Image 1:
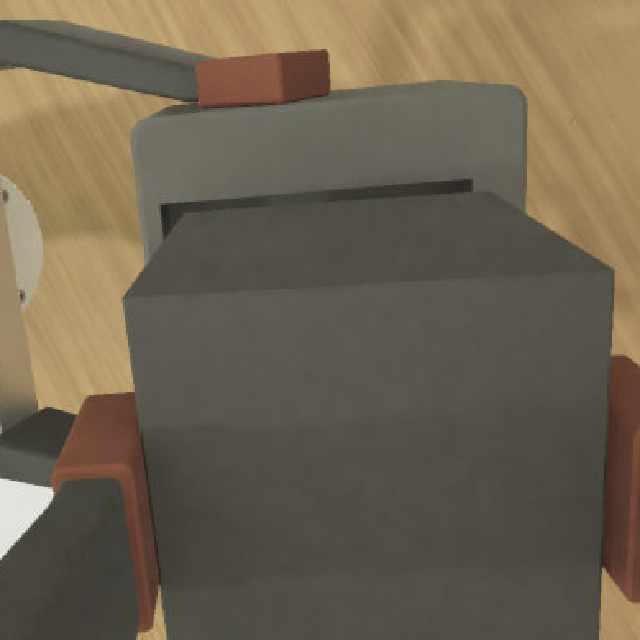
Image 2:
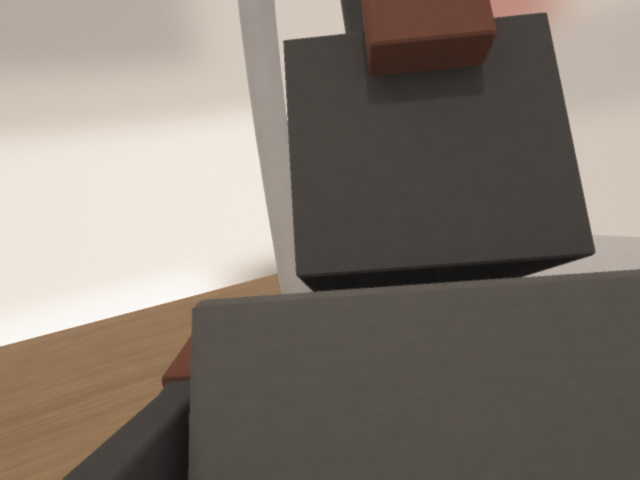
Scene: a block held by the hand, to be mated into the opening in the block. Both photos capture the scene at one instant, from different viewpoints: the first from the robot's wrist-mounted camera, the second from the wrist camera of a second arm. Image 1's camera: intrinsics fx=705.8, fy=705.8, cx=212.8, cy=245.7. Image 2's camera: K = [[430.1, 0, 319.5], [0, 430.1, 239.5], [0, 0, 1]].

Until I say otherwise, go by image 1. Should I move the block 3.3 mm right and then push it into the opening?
Not yet. That move goes the wrong way. Tilt the block's back end 3° right, pivoting on its leading end. Shift the block 3.3 mm left. Then guide it straight in.
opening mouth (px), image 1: [322, 337]
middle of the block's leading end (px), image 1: [340, 341]
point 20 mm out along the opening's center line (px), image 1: [333, 378]
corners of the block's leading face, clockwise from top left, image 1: [184, 212], [488, 190], [488, 465], [212, 472]
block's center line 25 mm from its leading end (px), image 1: [350, 398]
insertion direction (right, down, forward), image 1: [0.05, -0.25, 0.97]
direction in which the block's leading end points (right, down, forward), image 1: [0.11, -0.25, 0.96]
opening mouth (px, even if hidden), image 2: [429, 304]
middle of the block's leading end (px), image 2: [420, 282]
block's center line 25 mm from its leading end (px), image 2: [409, 190]
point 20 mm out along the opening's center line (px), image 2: [420, 227]
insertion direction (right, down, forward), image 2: [0.06, 0.96, -0.26]
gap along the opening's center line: 6.0 mm
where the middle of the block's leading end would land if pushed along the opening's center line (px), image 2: [423, 305]
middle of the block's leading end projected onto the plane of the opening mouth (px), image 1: [336, 331]
